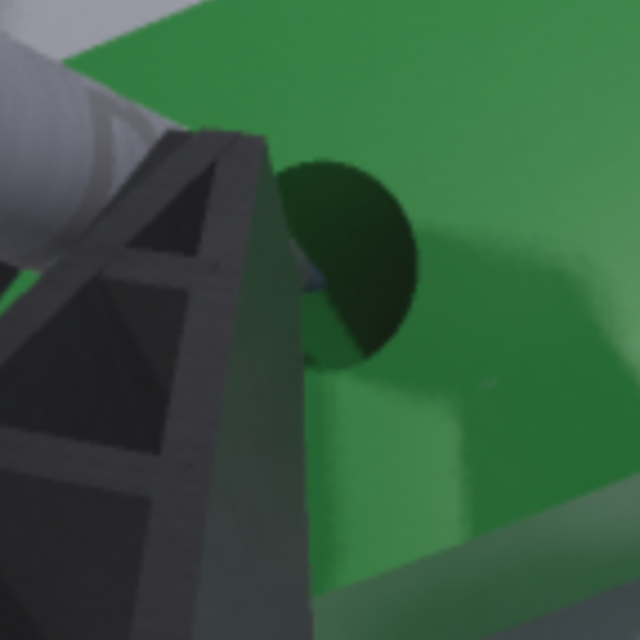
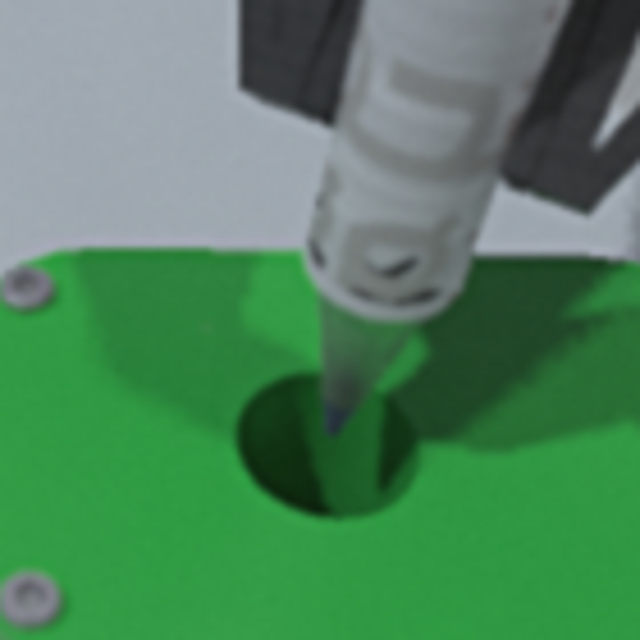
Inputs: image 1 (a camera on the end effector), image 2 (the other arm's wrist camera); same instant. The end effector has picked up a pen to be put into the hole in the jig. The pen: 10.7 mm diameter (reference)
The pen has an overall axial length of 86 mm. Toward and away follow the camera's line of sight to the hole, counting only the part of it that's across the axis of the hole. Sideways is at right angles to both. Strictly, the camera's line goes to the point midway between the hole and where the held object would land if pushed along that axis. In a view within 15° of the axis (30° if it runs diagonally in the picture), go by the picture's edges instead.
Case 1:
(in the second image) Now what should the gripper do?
It's lined up and straight, so push it straight in.

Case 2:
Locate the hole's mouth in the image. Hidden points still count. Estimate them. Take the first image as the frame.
x=319, y=265

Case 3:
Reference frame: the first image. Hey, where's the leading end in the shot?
x=317, y=283

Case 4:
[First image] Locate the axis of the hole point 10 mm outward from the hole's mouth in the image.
x=255, y=238

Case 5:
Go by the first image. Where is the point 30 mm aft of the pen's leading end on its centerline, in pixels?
x=97, y=191

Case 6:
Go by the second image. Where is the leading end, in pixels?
x=332, y=431

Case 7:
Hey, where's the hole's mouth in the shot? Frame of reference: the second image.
x=327, y=443

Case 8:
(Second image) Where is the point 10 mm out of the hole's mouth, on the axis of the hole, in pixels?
x=352, y=360

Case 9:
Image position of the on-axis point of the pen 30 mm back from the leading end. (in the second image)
x=419, y=143

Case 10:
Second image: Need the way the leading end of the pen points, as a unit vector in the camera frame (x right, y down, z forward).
[-0.01, 0.59, 0.81]

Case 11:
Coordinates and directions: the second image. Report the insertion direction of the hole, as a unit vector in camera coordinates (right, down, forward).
[-0.01, 0.59, 0.81]

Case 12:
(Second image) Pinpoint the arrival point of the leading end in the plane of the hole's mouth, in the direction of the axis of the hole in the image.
x=331, y=432

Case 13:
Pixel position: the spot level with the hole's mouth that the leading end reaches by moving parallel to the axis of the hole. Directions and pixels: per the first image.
x=318, y=283

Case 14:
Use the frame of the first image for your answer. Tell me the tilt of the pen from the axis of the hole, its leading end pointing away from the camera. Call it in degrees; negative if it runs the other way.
0
